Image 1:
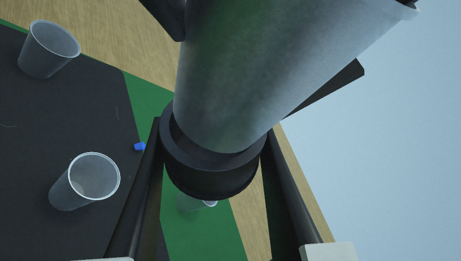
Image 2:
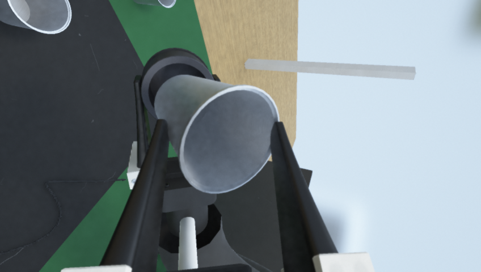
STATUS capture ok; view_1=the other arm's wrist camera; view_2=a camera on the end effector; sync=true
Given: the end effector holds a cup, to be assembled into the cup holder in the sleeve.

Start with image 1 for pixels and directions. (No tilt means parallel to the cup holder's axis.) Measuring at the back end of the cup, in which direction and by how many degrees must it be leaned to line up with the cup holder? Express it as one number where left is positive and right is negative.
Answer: +18°
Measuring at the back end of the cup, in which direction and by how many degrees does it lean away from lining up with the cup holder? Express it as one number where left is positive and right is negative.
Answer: -18°
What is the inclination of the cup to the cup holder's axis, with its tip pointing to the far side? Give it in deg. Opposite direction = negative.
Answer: -2
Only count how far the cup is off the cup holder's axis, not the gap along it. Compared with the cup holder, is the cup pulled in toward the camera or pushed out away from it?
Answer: Pulled in
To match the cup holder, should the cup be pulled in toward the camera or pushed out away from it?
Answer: Pushed out
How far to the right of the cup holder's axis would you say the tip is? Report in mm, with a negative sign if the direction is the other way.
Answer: 2
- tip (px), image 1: x=218, y=114
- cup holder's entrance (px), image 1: x=214, y=122
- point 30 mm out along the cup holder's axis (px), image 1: x=216, y=74
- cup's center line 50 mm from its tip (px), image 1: x=277, y=8
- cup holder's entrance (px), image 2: x=180, y=94
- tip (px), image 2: x=183, y=103
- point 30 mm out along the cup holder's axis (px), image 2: x=184, y=108
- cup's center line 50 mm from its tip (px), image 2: x=218, y=130
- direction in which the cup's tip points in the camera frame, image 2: [-0.57, -0.40, 0.72]
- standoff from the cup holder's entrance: 11 mm
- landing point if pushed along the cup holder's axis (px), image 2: x=182, y=99
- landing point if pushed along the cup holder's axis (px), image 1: x=217, y=128
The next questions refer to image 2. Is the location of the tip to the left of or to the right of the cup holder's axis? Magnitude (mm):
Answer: right, 1 mm
